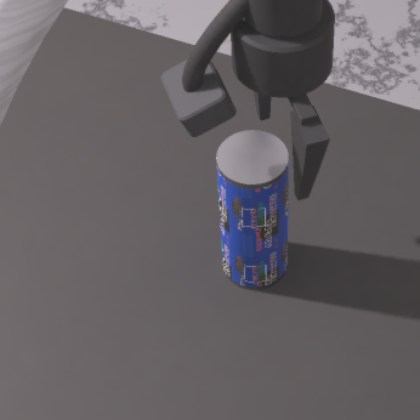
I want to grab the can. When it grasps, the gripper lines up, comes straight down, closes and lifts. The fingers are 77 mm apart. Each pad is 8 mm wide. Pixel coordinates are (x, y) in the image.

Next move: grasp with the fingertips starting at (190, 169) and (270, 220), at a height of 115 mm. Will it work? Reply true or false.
false
